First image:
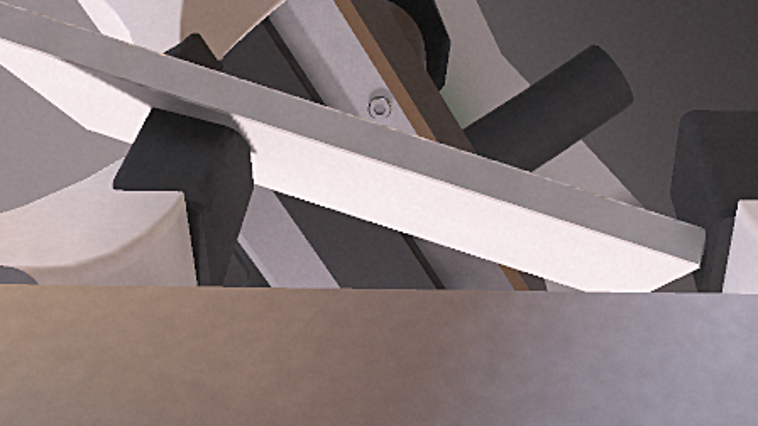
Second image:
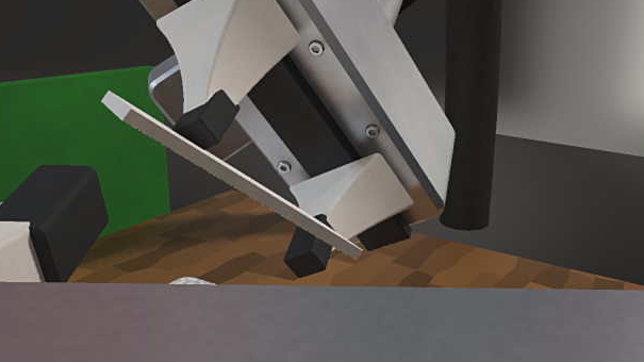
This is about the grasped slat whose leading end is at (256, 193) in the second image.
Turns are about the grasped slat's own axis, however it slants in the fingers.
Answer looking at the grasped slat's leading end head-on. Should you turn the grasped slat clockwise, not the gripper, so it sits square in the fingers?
yes
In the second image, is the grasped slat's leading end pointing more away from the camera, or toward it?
toward
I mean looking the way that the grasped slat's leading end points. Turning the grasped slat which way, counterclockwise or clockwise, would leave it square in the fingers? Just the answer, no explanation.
counterclockwise
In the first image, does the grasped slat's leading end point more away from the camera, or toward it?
away
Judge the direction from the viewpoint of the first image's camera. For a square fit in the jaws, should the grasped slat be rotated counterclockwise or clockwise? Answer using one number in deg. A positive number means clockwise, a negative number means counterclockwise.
-17
